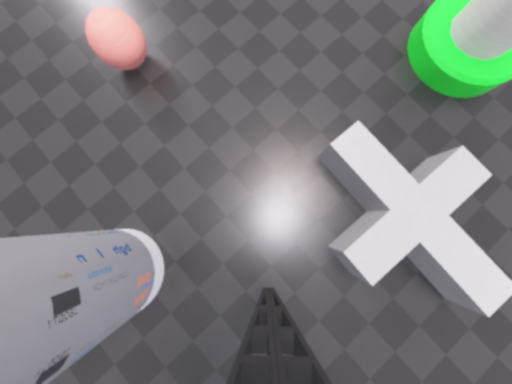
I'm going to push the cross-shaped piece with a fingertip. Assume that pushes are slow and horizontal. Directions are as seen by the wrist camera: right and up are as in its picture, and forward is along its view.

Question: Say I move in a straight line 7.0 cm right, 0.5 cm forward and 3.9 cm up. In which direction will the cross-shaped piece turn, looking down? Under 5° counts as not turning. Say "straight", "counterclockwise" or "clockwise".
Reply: straight
